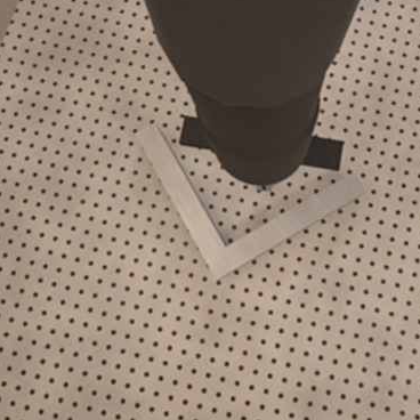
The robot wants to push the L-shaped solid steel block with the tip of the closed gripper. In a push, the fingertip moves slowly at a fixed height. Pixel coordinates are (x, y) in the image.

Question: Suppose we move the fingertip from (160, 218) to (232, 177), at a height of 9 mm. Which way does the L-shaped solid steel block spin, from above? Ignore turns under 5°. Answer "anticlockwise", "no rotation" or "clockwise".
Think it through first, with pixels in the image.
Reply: In the image, it goes mostly right.
The center of mass is at (237, 210).
The push's line passes above the center of mass.
Pushing right, above the center of mass, turns it clockwise.
Answer: clockwise
